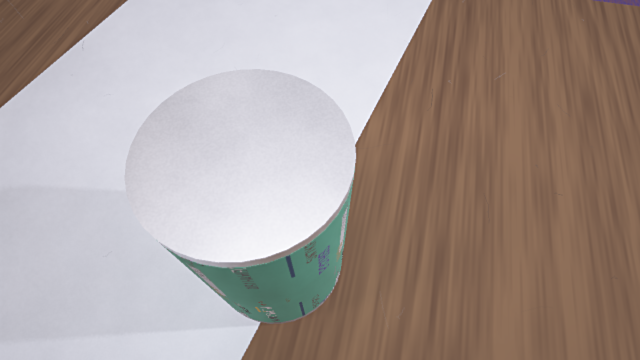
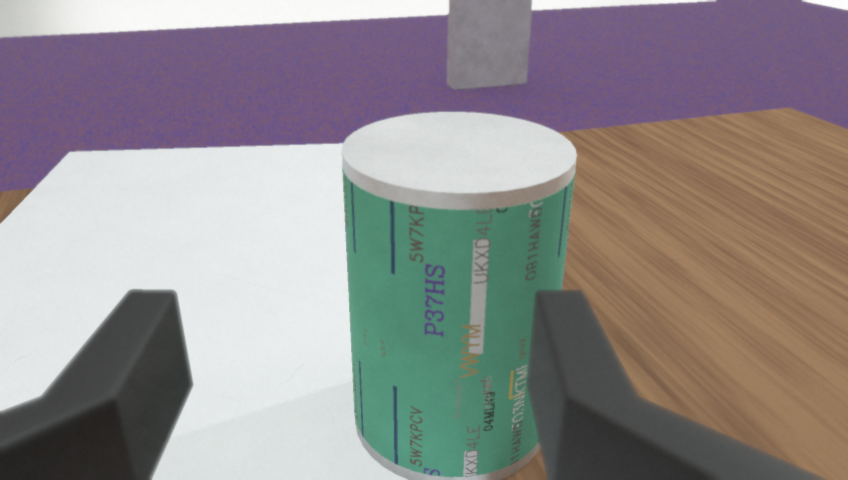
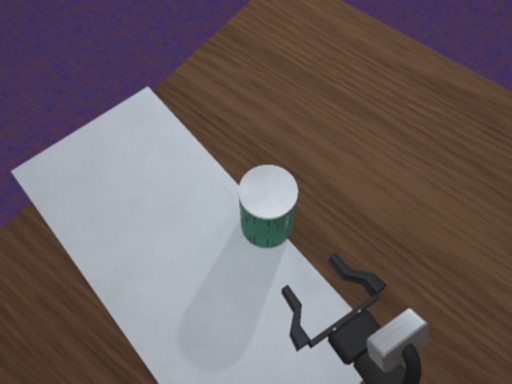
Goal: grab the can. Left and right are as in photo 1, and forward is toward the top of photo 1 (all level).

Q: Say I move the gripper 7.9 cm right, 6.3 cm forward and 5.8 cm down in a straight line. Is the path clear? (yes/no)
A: no
